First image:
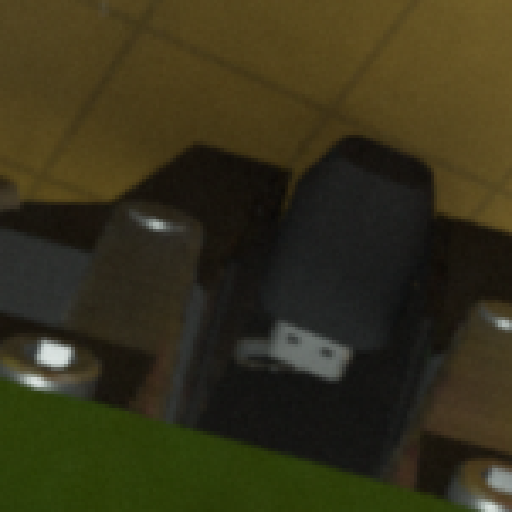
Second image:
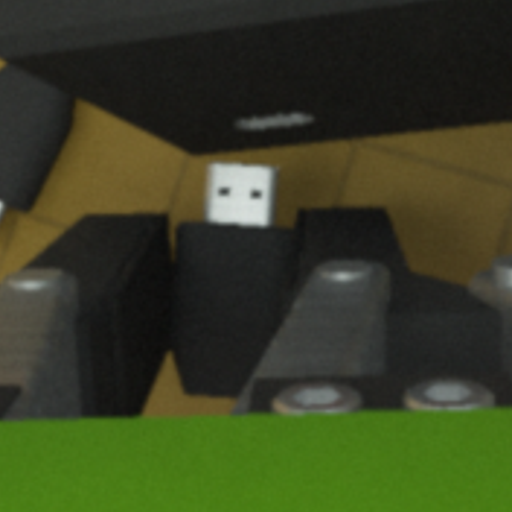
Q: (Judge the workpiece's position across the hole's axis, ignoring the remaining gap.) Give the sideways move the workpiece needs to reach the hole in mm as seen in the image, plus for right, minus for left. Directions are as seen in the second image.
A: +4 mm
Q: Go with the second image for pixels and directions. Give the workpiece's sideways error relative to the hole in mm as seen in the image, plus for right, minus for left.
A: -4 mm
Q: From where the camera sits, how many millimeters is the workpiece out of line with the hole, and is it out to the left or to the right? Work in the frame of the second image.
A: 4 mm, to the left
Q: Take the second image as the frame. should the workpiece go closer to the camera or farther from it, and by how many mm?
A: farther from the camera, 7 mm
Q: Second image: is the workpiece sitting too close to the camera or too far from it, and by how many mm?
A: too close to the camera, 7 mm
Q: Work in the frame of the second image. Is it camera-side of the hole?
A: Yes.
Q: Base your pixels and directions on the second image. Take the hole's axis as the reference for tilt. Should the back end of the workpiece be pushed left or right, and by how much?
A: Right, 5°
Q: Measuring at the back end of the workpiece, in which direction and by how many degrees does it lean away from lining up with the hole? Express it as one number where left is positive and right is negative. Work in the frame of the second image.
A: +5°
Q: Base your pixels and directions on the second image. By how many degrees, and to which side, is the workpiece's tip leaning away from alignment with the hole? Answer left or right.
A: 5 degrees, right
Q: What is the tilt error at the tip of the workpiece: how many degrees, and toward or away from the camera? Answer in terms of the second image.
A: 5° toward the camera
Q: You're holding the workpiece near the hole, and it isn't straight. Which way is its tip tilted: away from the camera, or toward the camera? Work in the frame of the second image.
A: toward
